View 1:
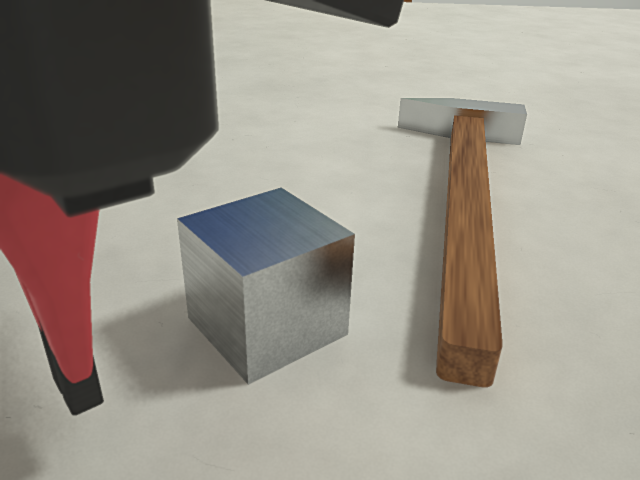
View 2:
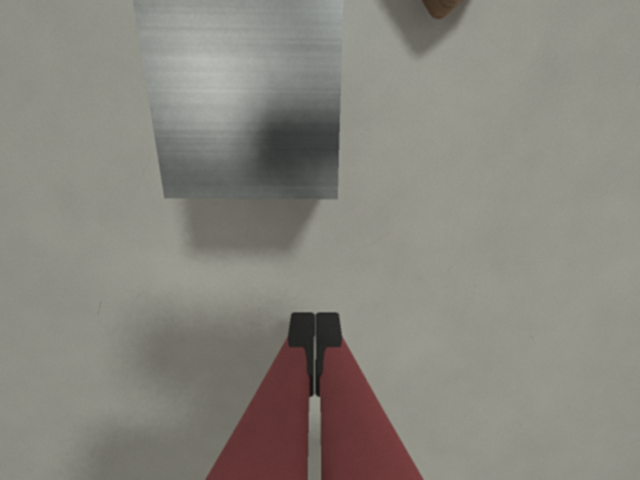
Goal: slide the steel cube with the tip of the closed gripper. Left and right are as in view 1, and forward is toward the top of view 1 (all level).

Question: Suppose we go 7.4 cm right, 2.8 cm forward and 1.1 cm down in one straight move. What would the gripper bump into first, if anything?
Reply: The steel cube
